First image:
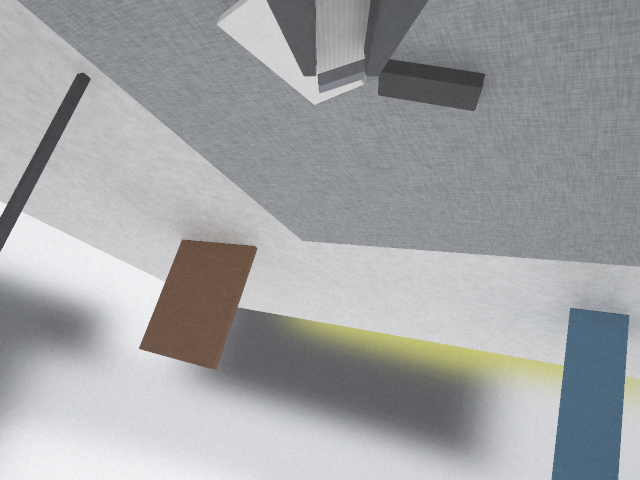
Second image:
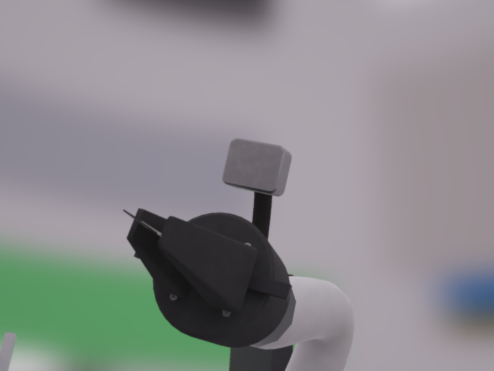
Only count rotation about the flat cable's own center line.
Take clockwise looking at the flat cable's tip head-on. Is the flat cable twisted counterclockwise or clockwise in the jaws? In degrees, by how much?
19.0° clockwise
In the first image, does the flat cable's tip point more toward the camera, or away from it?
Away
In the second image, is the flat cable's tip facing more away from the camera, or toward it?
Toward
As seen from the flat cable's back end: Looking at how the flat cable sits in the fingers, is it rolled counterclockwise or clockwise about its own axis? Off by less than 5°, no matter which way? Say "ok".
Counterclockwise
